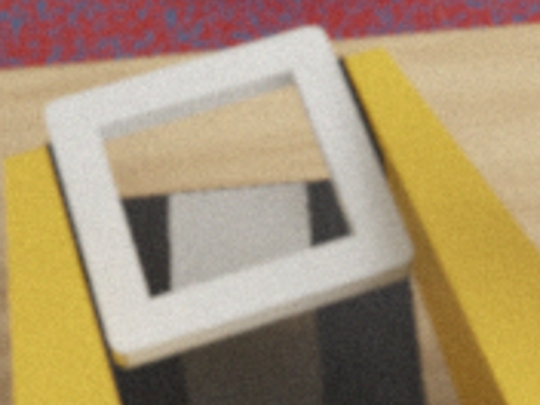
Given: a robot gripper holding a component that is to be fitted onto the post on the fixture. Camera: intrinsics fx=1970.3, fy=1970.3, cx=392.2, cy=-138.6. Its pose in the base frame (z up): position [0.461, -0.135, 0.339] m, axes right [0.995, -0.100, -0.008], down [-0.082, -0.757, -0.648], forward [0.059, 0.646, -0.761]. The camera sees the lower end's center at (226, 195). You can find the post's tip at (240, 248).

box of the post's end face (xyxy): [169, 182, 315, 317]
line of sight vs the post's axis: 30°
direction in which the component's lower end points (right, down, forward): [0.01, 0.66, 0.75]
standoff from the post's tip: 3.3 mm
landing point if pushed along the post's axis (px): (227, 205)

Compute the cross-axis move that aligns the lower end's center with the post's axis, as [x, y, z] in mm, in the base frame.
[1.8, -8.1, 0.0]

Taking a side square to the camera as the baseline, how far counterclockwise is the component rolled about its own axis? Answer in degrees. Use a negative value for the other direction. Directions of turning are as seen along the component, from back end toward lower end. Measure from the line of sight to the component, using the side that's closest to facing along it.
10

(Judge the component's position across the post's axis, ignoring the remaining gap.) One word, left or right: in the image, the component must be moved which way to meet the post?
right

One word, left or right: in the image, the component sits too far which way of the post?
left

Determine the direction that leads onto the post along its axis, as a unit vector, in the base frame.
[0.00, 0.00, -1.00]

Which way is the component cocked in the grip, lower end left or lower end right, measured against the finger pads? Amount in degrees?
0°

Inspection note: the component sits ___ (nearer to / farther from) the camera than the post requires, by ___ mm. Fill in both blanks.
Farther from, 8.2 mm

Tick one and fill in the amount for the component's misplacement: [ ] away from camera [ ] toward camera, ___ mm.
Away from camera, 8.2 mm

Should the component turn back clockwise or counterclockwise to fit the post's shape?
clockwise

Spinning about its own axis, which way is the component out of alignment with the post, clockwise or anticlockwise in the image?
It's out anticlockwise.

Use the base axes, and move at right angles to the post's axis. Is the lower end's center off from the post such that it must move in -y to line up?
yes
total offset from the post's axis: 8.3 mm
